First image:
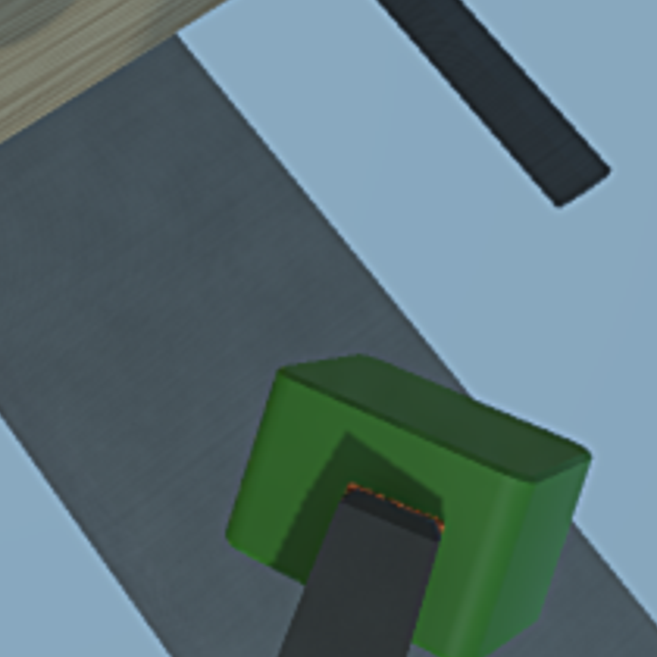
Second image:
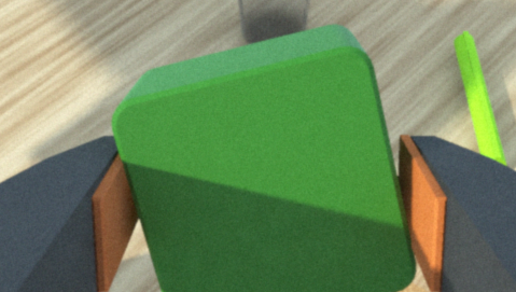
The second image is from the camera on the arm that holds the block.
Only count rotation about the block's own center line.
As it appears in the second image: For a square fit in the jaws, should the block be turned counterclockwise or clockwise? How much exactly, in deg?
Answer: clockwise, 14 degrees

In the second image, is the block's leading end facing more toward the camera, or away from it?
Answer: away

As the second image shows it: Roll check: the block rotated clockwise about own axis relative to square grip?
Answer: no
